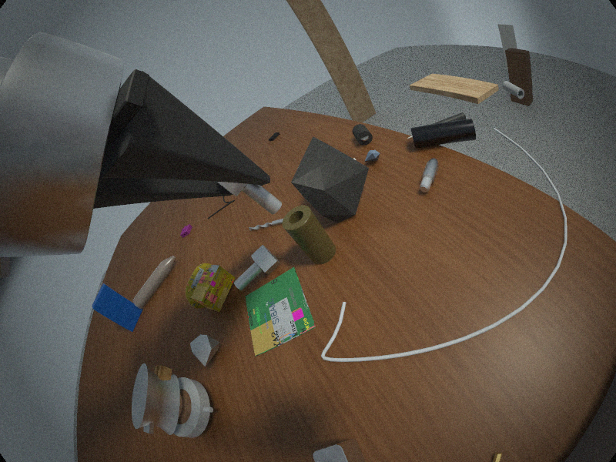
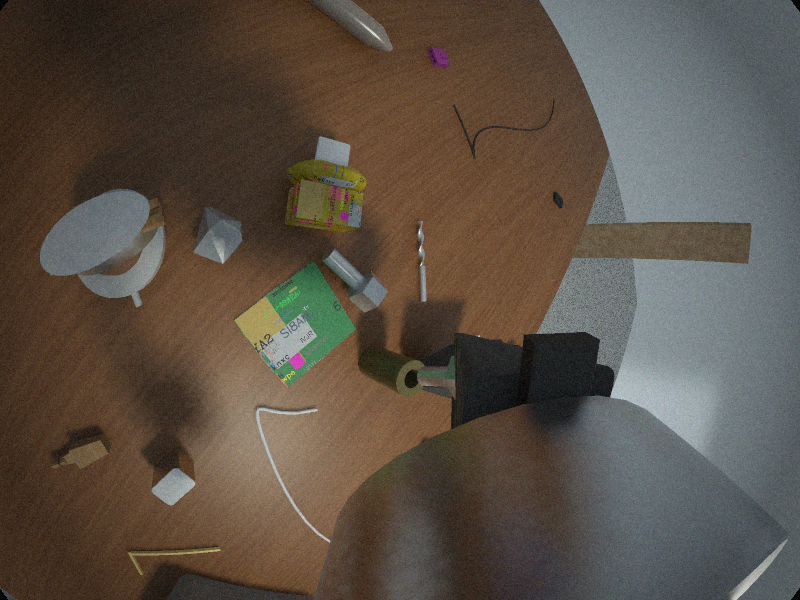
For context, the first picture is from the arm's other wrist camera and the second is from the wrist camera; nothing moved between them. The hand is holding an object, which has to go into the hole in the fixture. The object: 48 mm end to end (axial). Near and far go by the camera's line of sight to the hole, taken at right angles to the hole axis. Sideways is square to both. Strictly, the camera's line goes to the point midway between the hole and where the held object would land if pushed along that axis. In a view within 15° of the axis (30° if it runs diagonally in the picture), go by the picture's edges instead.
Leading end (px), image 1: (276, 208)
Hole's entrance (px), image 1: (295, 217)
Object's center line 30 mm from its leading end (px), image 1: (246, 183)
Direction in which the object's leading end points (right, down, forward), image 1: [0.68, 0.54, 0.50]
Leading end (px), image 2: (424, 376)
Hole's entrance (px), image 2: (412, 378)
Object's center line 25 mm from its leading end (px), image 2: (452, 376)
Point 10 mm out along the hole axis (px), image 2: (422, 383)
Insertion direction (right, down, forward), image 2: [-0.59, -0.07, 0.80]
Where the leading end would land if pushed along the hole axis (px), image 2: (408, 369)
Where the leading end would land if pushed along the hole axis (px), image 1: (287, 221)

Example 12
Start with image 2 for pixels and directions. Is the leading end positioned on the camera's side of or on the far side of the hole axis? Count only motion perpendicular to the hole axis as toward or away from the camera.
Camera's side

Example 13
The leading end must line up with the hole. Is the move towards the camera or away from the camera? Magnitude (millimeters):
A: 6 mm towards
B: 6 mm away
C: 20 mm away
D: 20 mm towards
B

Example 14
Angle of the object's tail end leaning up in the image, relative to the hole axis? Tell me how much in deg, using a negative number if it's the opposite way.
12

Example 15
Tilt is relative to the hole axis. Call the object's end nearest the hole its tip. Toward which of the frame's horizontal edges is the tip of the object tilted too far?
Toward the bottom edge

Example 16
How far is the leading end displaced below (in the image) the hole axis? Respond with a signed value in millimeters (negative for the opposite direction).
-5

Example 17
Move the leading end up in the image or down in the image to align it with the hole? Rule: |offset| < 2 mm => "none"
Down

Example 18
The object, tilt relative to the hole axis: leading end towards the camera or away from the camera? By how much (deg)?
Away, 8°

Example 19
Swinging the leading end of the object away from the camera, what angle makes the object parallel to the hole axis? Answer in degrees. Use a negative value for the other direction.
-8

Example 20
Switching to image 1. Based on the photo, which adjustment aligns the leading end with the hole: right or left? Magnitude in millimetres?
Right, 7 mm

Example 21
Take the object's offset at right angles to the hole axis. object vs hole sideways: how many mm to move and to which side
7 mm, right
